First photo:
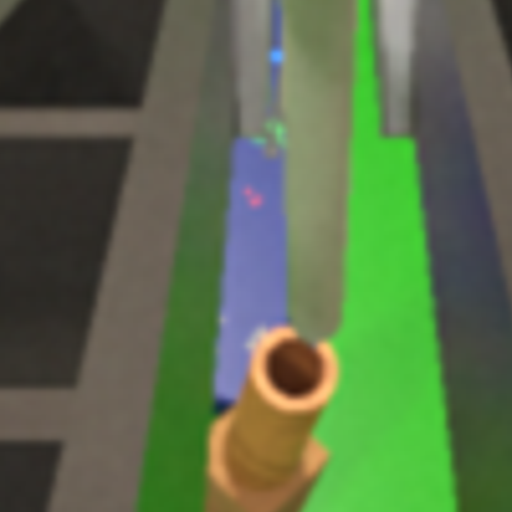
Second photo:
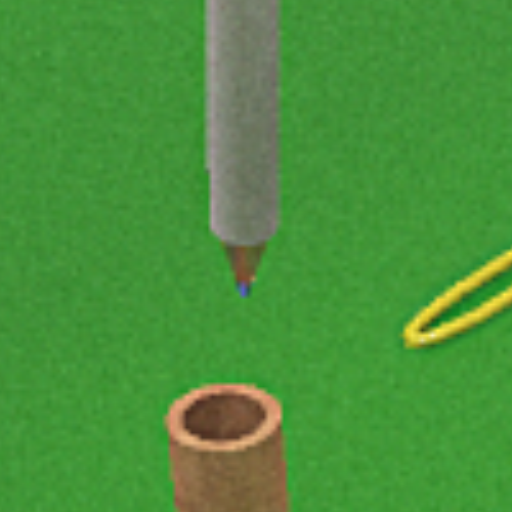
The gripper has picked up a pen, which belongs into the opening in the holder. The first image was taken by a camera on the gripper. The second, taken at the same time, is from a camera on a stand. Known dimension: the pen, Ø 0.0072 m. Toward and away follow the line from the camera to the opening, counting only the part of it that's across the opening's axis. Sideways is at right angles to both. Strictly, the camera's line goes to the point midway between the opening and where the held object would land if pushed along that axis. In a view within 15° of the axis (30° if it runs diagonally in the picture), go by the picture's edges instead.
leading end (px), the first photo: x=315, y=345
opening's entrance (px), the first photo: x=294, y=367
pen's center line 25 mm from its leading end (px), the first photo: x=316, y=271
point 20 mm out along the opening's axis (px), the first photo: x=319, y=307
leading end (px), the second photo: x=244, y=295
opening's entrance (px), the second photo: x=223, y=417
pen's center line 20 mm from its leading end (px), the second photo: x=243, y=155
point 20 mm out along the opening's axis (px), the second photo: x=209, y=264
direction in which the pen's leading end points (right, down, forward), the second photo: [-0.12, 0.69, 0.71]
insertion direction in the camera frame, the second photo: [-0.03, 0.80, 0.60]
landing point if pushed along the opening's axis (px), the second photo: x=255, y=412
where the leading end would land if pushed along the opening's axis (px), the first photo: x=296, y=391

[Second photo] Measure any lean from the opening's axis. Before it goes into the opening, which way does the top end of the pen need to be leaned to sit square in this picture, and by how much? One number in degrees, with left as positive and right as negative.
3°

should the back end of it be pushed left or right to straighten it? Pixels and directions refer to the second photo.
left

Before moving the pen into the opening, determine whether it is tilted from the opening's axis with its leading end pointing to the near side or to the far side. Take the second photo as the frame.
far side

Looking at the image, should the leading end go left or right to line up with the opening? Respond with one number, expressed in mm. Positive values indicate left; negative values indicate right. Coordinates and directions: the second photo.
3.4

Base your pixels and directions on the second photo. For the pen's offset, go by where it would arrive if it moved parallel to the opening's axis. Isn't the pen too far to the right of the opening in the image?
Yes
